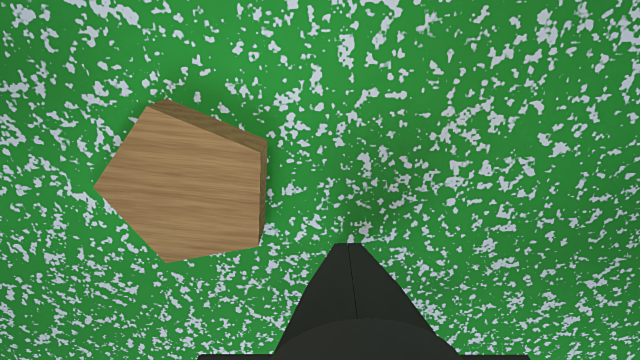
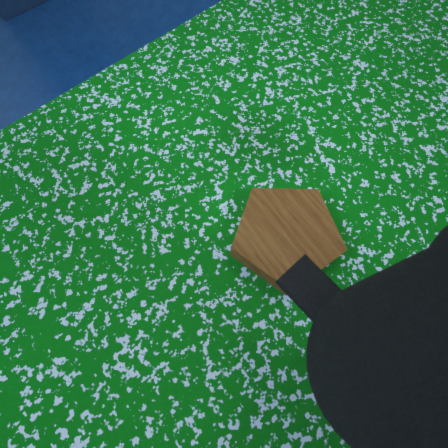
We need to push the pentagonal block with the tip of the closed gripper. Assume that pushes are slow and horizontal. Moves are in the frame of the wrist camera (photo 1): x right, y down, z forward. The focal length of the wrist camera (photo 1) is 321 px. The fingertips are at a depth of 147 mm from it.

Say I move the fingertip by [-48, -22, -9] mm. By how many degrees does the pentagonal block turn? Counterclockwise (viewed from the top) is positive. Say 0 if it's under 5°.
0

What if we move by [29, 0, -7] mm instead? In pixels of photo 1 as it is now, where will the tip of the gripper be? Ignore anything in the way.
[415, 254]

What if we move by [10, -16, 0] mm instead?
[368, 215]
